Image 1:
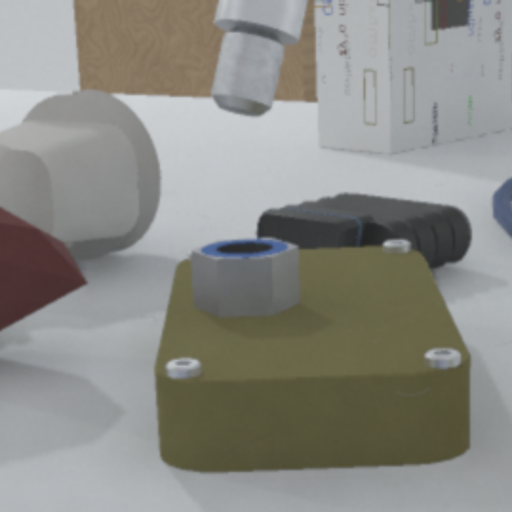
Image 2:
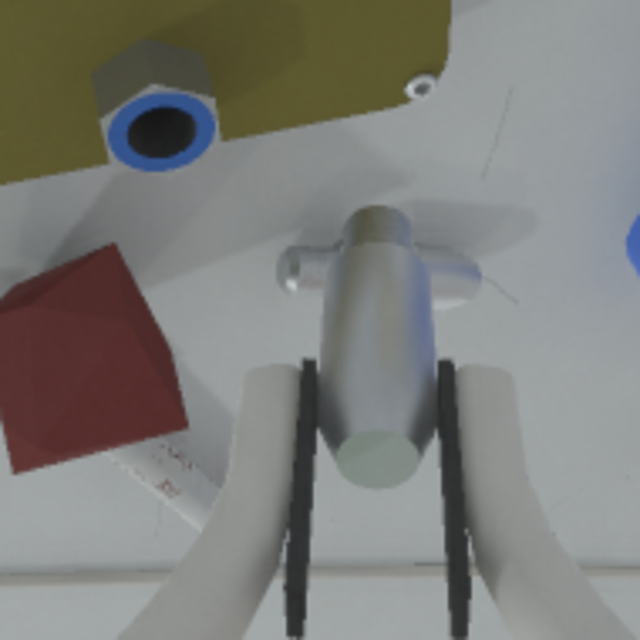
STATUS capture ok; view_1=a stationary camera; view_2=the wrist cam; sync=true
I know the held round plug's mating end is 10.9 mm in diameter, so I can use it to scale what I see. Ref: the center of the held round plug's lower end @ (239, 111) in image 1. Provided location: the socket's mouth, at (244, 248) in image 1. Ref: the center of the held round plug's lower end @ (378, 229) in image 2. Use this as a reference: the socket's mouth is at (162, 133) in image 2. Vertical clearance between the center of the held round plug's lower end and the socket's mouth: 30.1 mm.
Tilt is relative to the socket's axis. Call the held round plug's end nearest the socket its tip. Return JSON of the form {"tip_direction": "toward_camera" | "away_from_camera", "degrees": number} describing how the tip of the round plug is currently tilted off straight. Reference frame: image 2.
{"tip_direction": "away_from_camera", "degrees": 17}

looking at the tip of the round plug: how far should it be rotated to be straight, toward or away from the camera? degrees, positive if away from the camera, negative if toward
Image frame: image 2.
-17°

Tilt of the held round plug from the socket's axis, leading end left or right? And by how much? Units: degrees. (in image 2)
right, 13°

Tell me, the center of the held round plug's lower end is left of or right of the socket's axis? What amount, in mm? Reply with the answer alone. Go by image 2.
right, 28 mm
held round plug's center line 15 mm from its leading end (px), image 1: (257, 26)
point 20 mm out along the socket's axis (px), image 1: (240, 146)
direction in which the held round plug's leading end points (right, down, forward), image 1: [-0.21, 0.97, 0.07]
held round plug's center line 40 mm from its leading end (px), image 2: (377, 413)
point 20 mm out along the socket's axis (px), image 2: (182, 221)
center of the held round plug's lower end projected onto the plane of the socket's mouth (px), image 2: (328, 98)
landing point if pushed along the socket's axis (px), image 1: (246, 280)
